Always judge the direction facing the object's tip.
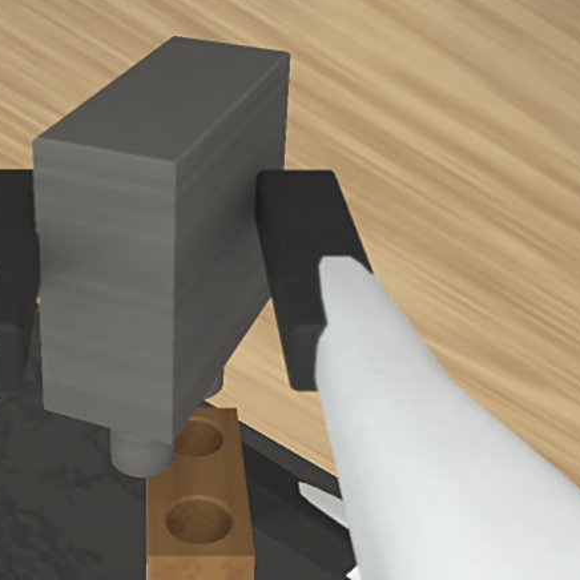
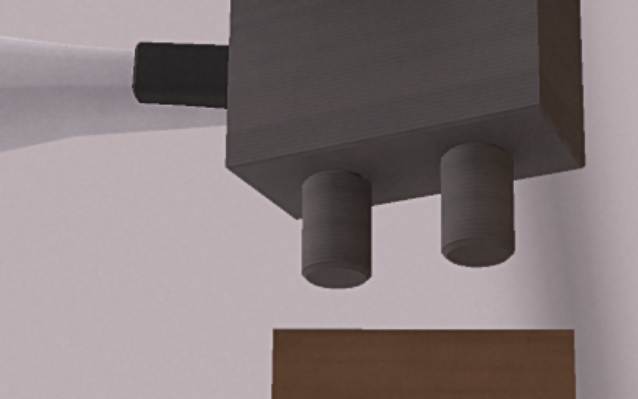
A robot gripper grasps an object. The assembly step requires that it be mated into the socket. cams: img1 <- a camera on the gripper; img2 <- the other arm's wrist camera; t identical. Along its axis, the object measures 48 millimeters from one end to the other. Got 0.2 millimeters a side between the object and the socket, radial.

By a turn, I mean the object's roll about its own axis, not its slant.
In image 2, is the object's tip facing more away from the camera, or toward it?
toward

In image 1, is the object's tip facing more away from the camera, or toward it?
away

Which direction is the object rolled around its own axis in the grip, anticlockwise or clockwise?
anticlockwise

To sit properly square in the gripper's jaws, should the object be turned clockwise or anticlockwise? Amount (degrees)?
clockwise, 24°
